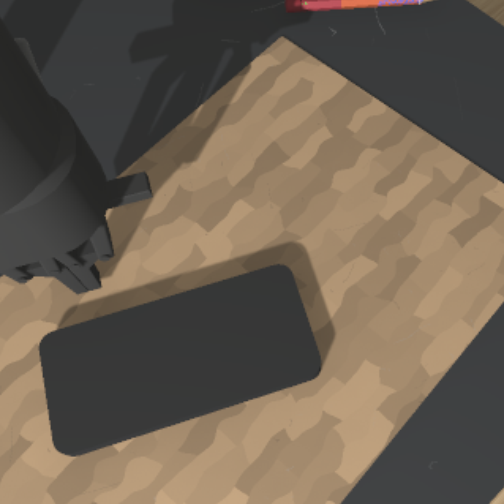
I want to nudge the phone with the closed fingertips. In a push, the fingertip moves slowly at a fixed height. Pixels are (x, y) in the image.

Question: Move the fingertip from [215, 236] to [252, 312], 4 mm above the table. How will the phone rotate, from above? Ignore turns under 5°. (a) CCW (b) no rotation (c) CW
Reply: c
